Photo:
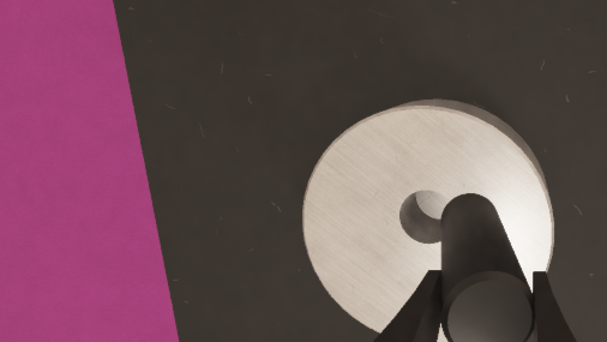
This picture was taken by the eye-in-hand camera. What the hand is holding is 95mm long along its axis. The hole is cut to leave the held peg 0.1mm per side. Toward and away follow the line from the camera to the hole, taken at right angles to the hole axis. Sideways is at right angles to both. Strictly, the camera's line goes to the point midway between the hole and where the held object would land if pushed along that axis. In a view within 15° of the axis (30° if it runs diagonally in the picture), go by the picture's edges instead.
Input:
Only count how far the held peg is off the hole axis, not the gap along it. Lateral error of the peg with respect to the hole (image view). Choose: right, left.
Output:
Right

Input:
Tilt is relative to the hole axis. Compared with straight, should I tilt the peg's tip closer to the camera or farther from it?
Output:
Closer to the camera.

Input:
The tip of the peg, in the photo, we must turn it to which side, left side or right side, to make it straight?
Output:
right

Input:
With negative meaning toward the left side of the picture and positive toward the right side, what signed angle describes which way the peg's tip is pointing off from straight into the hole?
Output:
-8°
